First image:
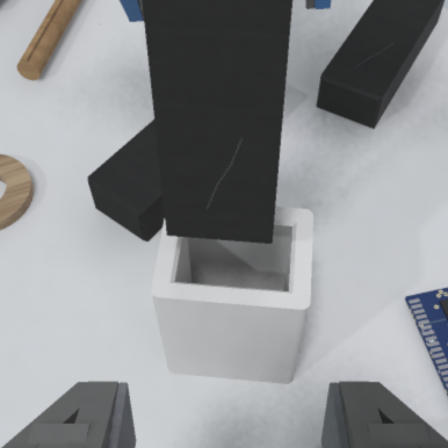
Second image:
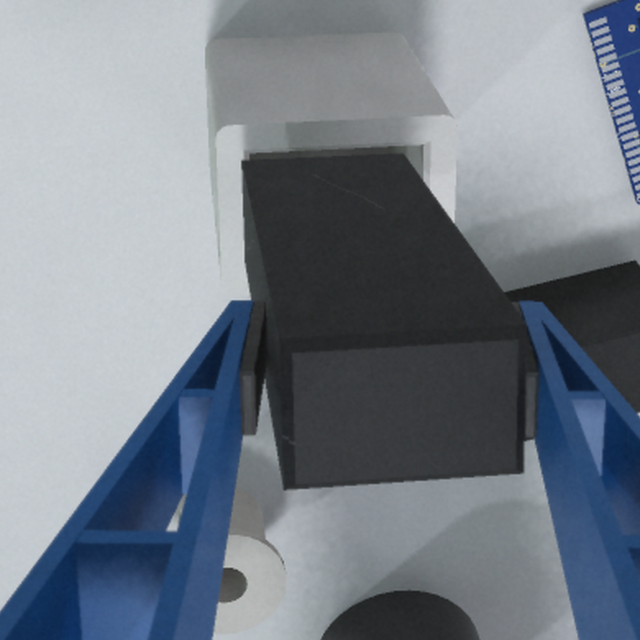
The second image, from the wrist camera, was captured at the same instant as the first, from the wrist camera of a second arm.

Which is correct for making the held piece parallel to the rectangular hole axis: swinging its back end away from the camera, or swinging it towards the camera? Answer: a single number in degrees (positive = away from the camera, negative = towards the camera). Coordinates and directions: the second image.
8
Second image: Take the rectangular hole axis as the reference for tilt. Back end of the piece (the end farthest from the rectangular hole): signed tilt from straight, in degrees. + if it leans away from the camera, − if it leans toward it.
-8°
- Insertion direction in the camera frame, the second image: [-0.12, -0.37, 0.92]
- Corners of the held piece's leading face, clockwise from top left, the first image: (181, 194), (270, 201), (267, 243), (172, 235)
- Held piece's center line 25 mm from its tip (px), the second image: (342, 254)
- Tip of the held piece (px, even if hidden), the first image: (223, 218)
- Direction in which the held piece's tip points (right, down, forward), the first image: [0.00, 0.64, 0.77]
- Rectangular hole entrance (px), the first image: (235, 251)
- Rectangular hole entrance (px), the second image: (338, 207)
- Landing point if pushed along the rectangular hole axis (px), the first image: (223, 237)
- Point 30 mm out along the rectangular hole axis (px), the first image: (235, 176)
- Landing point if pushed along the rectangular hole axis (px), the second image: (317, 186)
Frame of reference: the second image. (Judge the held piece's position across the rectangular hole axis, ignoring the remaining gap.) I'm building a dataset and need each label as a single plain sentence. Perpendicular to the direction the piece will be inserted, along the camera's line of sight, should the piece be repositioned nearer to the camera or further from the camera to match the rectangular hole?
It should be repositioned further from the camera.
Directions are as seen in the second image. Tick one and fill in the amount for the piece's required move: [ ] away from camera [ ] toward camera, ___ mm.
Away from camera, 5 mm
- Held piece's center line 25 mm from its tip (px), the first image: (222, 139)
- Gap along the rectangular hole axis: 8 mm
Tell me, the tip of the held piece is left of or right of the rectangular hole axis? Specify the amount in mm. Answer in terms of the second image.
2 mm left
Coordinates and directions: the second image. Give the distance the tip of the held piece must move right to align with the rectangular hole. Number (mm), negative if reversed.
2
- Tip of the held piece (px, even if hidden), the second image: (323, 206)
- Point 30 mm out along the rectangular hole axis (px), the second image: (364, 289)
